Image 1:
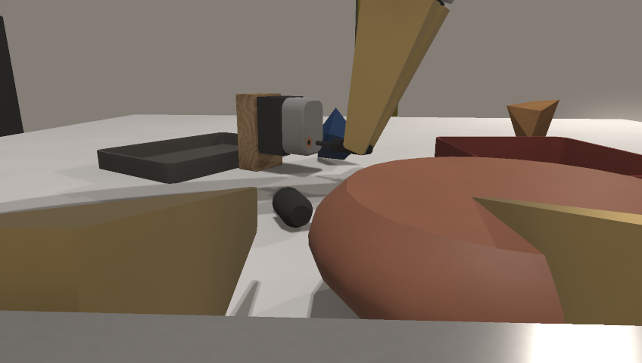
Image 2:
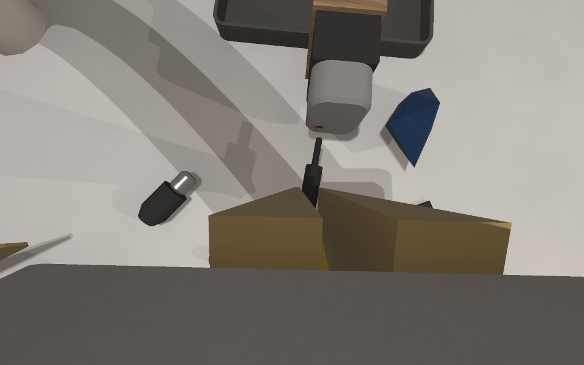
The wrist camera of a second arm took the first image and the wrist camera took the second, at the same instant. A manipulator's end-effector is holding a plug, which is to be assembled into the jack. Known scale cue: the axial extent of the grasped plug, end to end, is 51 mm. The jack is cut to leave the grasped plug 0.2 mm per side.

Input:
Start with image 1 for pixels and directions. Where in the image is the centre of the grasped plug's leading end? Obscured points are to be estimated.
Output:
(316, 142)
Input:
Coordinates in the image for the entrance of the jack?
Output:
(309, 142)
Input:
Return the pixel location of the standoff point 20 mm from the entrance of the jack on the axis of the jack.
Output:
(329, 144)
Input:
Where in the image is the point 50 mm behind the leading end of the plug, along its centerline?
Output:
(369, 149)
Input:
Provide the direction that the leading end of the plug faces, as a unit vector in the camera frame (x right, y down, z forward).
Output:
[-0.79, -0.16, 0.59]
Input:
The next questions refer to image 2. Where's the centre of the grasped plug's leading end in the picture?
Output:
(319, 138)
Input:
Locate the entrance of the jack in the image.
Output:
(319, 127)
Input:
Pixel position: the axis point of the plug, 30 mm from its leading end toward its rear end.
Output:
(310, 186)
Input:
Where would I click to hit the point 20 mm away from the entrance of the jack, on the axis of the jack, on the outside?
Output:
(316, 158)
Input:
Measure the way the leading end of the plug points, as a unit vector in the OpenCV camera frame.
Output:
[0.18, -0.97, 0.14]
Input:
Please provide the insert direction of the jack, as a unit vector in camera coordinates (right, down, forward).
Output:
[0.09, -0.99, 0.14]
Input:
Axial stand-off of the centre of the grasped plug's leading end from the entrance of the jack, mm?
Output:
7 mm
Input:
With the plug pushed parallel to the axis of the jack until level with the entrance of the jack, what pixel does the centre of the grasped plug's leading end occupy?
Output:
(320, 127)
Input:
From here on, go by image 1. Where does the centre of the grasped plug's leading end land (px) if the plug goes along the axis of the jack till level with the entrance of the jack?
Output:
(309, 142)
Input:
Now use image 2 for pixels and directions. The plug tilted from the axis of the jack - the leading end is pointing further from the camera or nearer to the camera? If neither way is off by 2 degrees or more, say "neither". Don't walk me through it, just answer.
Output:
neither
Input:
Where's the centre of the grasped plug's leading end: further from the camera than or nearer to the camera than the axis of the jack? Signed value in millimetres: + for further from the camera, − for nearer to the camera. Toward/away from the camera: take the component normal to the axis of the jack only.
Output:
0
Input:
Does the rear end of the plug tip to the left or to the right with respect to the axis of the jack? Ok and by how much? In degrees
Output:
left, 5 degrees
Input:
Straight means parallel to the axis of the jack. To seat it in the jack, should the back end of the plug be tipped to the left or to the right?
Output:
right
